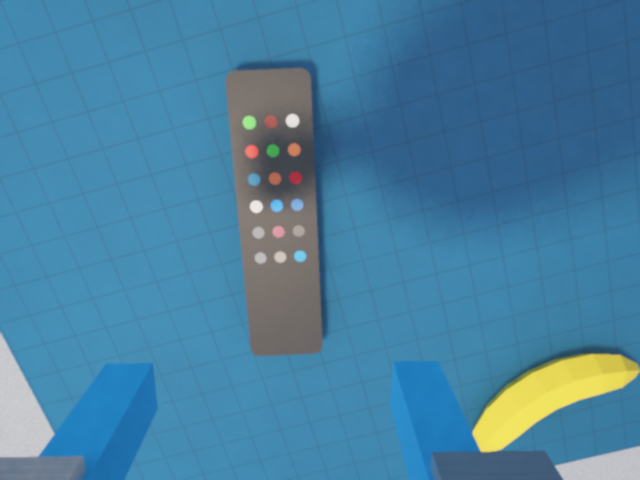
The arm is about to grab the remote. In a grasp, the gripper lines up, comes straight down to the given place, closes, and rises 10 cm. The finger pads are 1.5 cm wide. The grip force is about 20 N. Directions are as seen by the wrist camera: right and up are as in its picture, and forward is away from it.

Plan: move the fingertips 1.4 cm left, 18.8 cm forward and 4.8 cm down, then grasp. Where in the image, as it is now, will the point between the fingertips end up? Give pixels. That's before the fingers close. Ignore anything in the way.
(279, 372)

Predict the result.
The fingers miss it, and close on air.
